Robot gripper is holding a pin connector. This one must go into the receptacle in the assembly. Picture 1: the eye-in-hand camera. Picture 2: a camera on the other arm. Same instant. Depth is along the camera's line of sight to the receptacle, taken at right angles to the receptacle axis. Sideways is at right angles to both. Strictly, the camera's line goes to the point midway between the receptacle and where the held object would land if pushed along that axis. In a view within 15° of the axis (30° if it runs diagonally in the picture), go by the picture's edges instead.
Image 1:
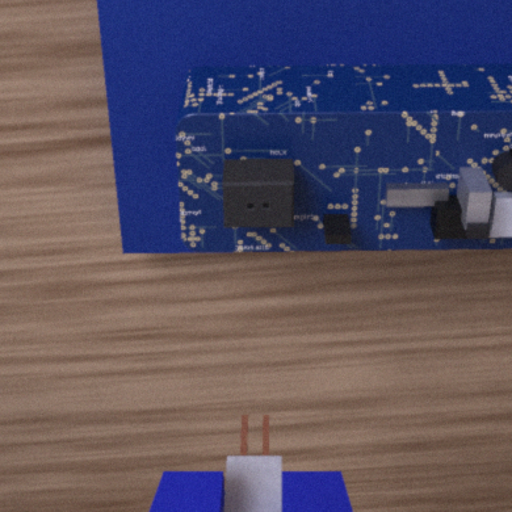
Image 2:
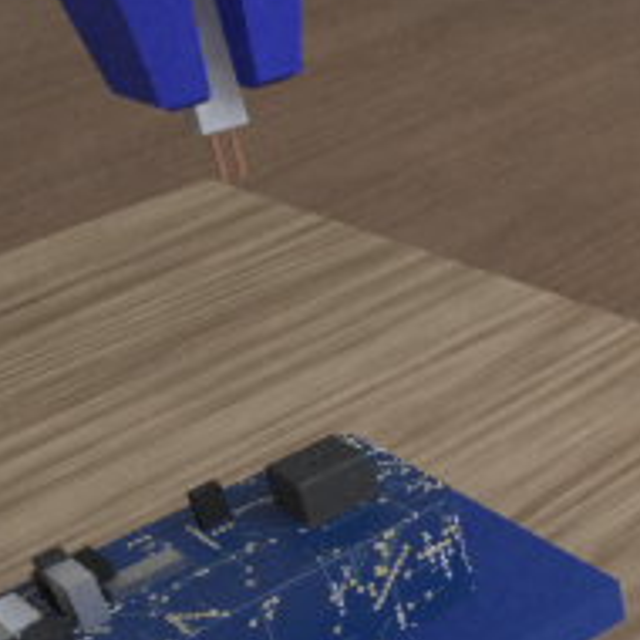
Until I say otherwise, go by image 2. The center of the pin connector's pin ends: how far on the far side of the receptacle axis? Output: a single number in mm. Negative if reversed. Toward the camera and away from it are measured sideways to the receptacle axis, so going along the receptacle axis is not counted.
+1
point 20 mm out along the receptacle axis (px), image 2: (277, 329)
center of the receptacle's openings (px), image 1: (258, 206)
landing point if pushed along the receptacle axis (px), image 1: (256, 208)
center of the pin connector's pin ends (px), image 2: (234, 177)
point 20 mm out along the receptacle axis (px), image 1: (258, 292)

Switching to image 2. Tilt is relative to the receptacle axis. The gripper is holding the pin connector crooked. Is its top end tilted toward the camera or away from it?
away

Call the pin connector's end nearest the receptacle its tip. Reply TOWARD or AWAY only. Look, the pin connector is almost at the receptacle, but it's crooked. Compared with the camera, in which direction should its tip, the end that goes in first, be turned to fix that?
AWAY
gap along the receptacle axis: 40 mm
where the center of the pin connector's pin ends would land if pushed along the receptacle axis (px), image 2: (315, 456)
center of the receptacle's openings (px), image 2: (315, 458)
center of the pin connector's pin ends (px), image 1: (255, 416)
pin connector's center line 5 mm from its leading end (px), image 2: (222, 137)
